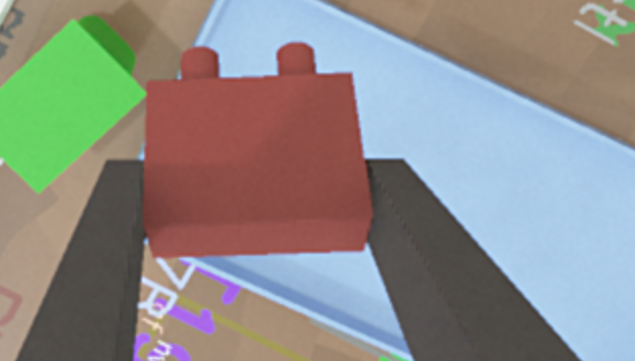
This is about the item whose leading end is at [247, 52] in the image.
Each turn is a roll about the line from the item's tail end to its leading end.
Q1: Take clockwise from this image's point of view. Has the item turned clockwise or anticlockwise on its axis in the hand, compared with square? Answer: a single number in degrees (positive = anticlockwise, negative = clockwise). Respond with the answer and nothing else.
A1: 4

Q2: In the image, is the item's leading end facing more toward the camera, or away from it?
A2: away

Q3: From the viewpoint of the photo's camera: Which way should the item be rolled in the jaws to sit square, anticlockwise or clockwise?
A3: clockwise

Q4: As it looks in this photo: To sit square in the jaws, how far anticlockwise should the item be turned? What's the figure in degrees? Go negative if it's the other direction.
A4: -4
